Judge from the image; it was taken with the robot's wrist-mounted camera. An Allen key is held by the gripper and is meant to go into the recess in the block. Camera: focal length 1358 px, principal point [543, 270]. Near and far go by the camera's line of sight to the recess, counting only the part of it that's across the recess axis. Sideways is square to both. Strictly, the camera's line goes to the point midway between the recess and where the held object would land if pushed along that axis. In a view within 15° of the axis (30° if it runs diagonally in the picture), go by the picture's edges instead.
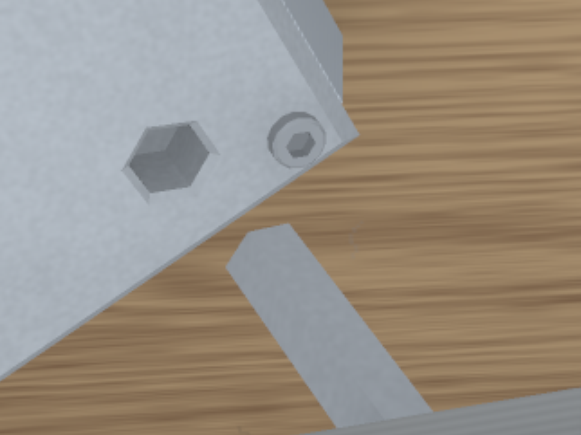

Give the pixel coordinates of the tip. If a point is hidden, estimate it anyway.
[264, 254]
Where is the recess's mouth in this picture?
[172, 163]
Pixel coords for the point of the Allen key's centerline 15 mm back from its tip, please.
[359, 385]
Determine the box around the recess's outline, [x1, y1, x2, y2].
[133, 129, 209, 196]
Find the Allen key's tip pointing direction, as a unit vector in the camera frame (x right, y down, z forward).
[-0.55, -0.59, 0.60]
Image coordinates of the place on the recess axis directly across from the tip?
[270, 304]
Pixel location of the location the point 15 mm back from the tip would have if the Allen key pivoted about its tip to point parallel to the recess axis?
[349, 372]
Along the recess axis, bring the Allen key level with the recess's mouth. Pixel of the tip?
[164, 116]
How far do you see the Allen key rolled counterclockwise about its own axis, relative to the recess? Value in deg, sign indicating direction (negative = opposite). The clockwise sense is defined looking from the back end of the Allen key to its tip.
0
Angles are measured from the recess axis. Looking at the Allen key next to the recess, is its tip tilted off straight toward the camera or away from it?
Its tip is tilted off toward the camera.
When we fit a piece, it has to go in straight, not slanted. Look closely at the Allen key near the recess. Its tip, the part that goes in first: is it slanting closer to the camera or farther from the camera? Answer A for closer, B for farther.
A
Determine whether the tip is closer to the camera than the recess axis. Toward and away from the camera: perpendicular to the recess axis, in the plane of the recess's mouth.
Yes
